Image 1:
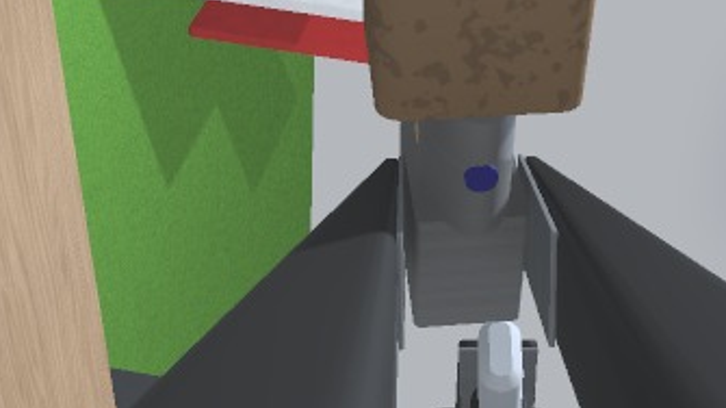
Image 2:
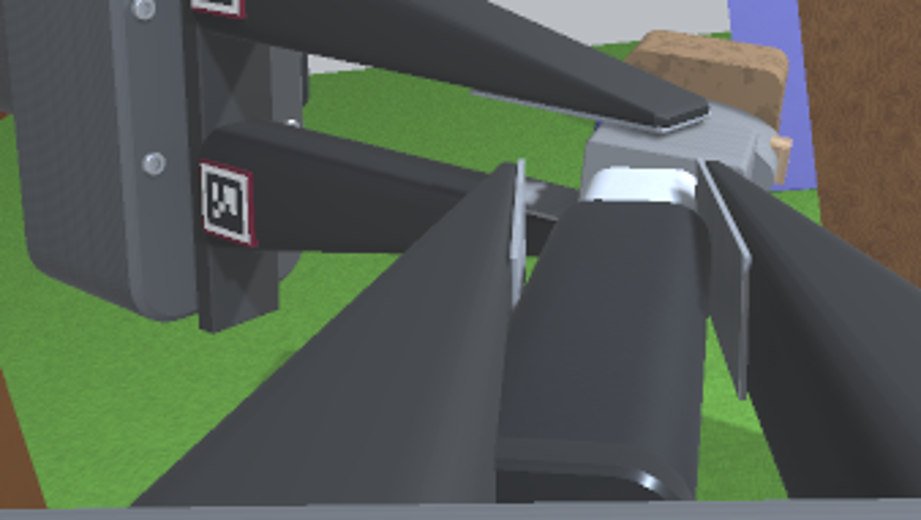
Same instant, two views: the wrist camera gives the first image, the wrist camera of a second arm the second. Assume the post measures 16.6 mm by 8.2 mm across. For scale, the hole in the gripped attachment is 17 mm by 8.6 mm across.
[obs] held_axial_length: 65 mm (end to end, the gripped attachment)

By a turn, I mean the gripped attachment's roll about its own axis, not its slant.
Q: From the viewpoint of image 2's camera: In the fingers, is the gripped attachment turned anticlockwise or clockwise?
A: clockwise
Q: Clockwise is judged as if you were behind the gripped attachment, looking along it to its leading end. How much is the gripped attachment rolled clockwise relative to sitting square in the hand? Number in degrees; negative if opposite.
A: -6
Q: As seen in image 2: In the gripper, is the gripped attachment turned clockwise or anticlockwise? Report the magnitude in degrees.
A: 6 degrees clockwise
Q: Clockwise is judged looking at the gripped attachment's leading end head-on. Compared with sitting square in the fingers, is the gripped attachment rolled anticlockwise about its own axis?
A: no
